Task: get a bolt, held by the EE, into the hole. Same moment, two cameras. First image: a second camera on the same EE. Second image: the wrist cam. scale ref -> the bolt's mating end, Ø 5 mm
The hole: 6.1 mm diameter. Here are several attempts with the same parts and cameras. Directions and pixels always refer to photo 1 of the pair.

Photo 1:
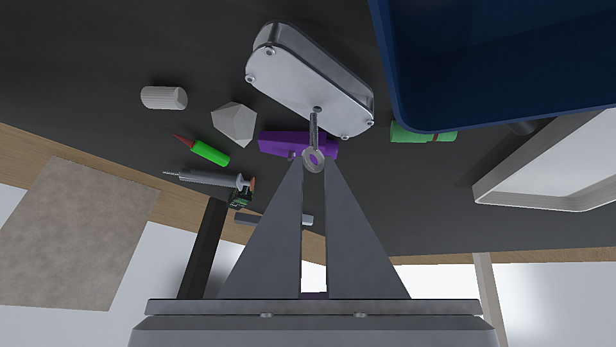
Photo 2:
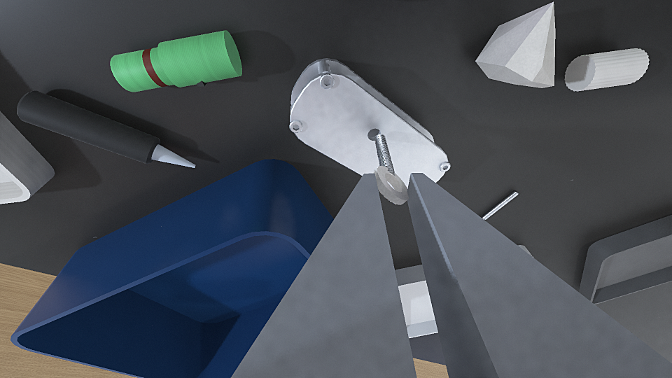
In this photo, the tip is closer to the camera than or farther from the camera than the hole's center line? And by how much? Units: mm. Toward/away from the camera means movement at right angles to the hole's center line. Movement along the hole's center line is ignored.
farther, 0.4 mm
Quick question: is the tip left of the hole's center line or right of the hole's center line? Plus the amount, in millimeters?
left, 1.6 mm
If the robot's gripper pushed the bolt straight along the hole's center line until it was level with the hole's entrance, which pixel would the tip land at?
[314, 109]

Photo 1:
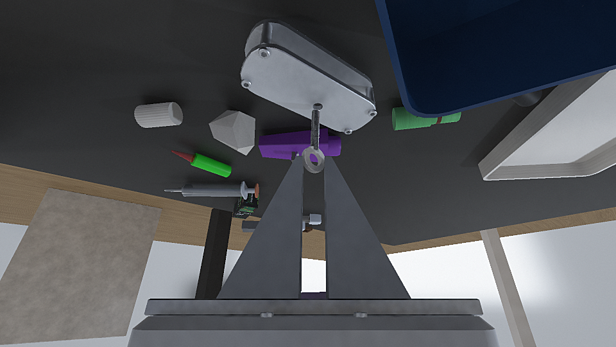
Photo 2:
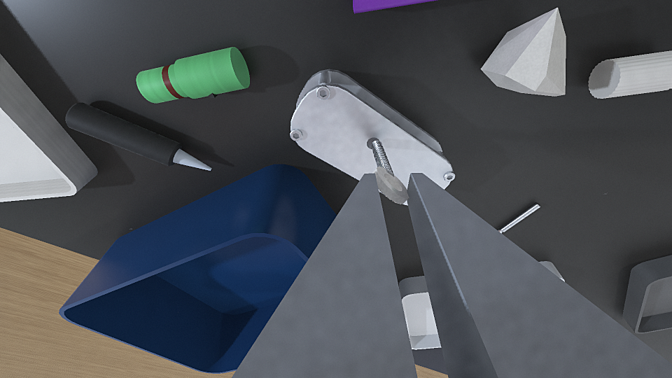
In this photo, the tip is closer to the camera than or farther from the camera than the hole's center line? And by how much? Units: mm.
farther, 0.8 mm
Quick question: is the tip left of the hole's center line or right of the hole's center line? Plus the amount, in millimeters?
left, 1.1 mm
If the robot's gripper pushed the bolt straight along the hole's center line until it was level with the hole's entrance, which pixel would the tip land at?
[315, 107]

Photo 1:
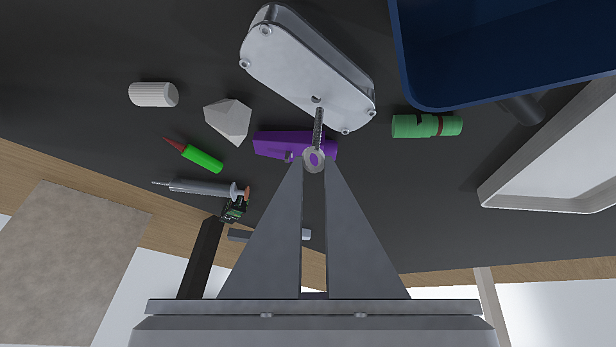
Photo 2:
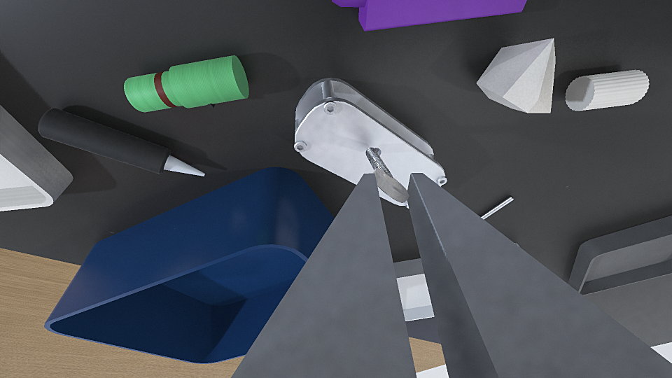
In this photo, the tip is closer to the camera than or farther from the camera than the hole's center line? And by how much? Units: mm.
farther, 3.4 mm
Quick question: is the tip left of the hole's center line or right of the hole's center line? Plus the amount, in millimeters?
right, 3.1 mm
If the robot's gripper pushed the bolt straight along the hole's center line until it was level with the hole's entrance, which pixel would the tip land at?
[320, 104]

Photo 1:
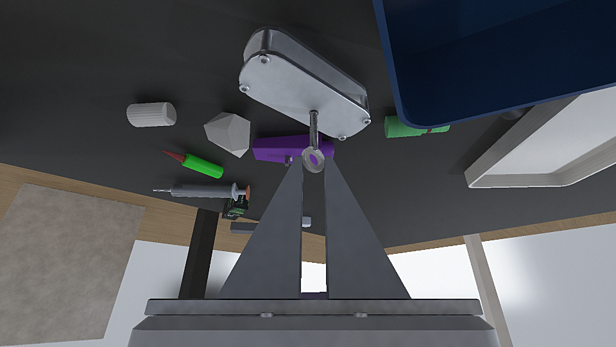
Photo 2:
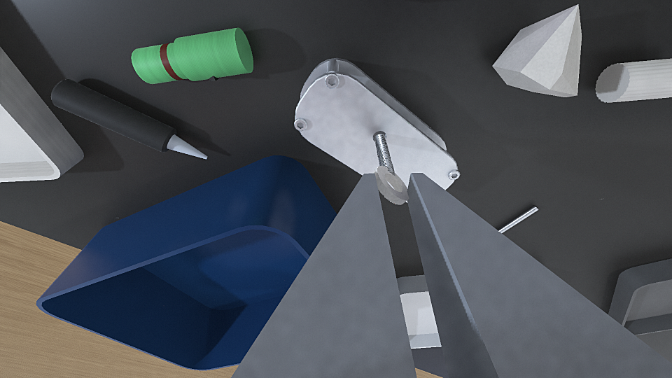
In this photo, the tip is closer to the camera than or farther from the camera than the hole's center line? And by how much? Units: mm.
0.0 mm
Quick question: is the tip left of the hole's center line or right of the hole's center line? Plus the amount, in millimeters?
0.0 mm
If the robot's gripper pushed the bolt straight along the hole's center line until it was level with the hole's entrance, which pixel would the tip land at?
[313, 113]

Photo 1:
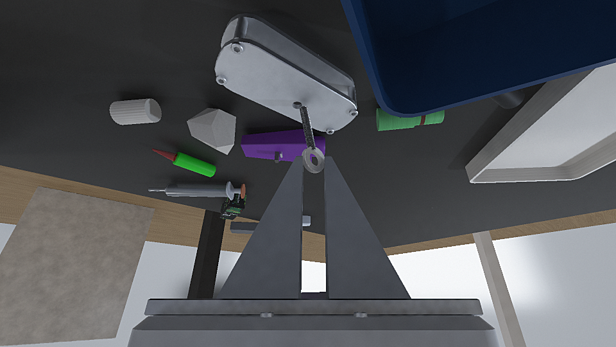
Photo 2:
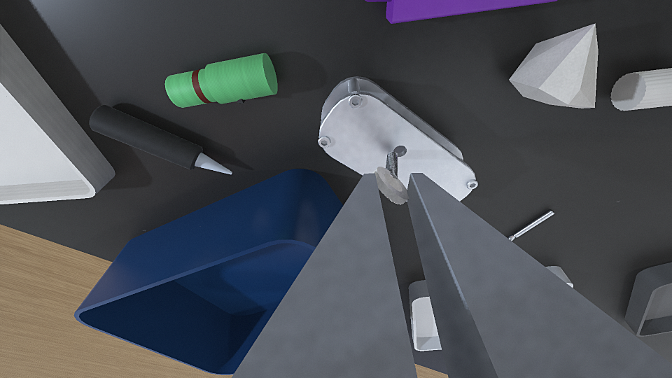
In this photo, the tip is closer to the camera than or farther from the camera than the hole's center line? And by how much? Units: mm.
closer, 1.3 mm
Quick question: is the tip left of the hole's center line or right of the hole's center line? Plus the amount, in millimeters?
right, 3.7 mm
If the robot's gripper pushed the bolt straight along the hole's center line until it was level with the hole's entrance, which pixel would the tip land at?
[303, 104]
